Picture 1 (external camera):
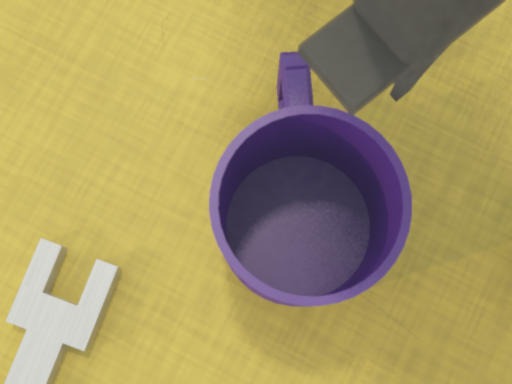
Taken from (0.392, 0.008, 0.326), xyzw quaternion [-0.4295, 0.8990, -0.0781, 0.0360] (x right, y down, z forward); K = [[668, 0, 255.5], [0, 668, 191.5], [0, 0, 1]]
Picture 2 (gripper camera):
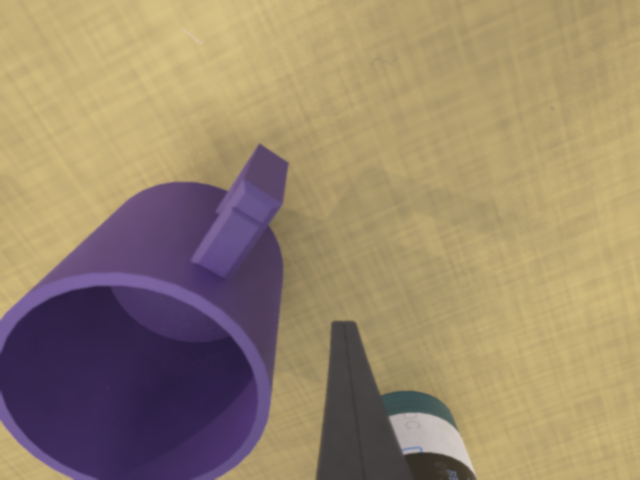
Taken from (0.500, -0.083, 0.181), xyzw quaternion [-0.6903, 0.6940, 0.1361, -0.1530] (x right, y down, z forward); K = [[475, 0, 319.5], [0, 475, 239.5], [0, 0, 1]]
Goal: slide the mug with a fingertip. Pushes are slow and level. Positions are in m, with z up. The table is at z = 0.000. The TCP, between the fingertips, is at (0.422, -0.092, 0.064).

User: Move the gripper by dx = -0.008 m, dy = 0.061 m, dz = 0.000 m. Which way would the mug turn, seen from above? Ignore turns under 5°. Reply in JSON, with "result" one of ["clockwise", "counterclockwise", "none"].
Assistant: {"result": "none"}
